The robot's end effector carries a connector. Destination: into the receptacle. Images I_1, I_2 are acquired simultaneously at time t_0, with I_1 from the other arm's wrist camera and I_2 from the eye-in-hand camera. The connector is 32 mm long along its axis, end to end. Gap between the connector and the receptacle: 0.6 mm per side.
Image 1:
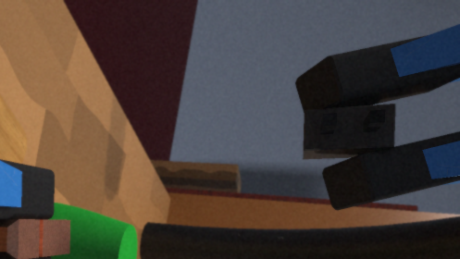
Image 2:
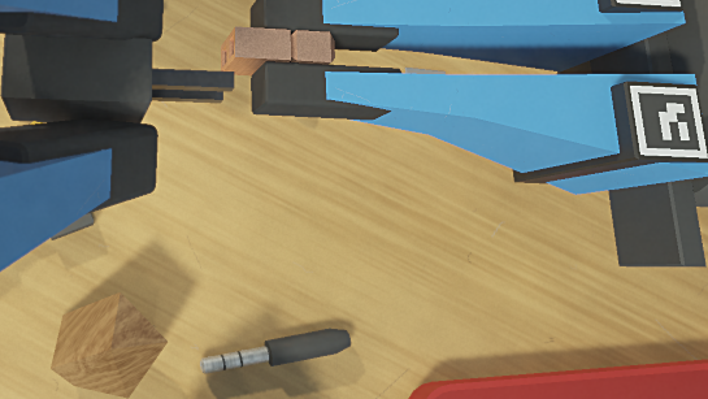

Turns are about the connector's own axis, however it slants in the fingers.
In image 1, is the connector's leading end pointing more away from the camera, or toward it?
toward
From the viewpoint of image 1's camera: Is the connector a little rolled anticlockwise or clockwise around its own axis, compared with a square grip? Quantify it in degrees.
16° clockwise
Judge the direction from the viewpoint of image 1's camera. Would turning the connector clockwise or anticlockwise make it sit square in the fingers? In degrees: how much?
16° anticlockwise
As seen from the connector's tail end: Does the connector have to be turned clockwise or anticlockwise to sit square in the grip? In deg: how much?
16° clockwise
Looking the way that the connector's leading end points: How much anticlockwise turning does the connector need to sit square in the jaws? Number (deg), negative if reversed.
-16
